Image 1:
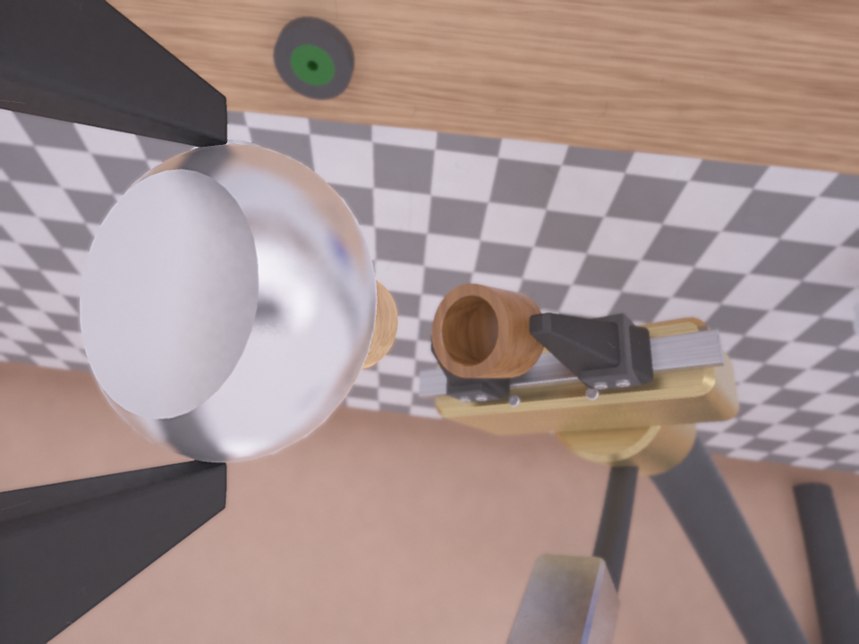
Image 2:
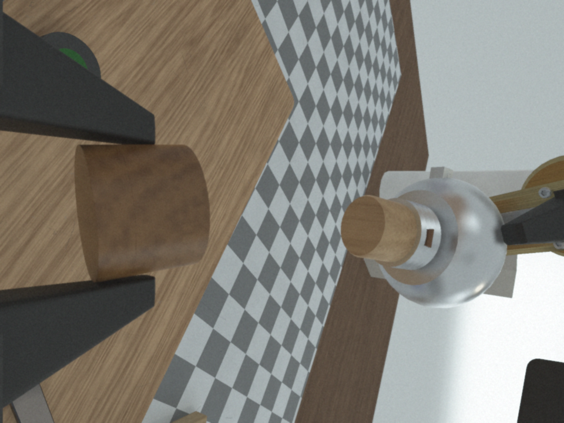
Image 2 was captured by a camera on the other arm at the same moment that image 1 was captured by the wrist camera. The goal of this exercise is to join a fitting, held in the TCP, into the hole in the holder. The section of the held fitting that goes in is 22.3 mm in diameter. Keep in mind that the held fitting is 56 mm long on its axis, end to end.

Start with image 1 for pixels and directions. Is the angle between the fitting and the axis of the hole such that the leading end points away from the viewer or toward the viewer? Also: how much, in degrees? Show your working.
If it were straight, the fitting would be seen about 48° from end-on
It's seen about 32° from end-on
Its rear end leans 48 - 32 = 16° toward the viewer, so its leading end points away from the viewer
So: 16° away

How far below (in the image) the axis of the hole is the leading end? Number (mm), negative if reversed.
0.8

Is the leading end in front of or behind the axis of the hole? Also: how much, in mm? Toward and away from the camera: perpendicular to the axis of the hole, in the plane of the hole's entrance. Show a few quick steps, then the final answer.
Image 1: leading end at [358, 322], hole at [468, 330]
Image 2: leading end at [361, 225], hole at [185, 204]
Let g be the gap along the axis, d the offset away from image 1's camera, and s the offset downward in image 1
s ≈ 0.8 mm
In image 1 it looks 25.8 mm out along the axis: 0.6 g + 0.8 d = 25.8
In image 2 it looks 59.0 mm out along the axis: 0.94 g - 0.08 d + 0.33 s = 59.0
Solving: g = 61.3 mm, d = -13.7 mm
So: 13.7 mm in front
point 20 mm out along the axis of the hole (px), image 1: [429, 326]
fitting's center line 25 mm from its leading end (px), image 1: [291, 312]
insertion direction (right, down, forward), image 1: [0.66, 0.07, 0.75]
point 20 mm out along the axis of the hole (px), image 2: [250, 198]
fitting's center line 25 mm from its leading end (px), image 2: [407, 235]
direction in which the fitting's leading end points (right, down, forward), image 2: [-0.84, -0.17, -0.52]
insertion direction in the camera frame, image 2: [-0.83, 0.10, -0.55]
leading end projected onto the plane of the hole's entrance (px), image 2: [195, 254]
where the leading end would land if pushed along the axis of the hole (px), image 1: [501, 335]

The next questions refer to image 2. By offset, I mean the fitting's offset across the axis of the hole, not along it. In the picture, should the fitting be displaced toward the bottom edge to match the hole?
No

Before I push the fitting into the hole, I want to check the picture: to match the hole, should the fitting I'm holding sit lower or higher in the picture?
higher

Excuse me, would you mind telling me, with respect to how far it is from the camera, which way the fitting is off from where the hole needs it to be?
Too near the camera

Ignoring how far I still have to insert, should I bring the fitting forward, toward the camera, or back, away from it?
I should bring it back.
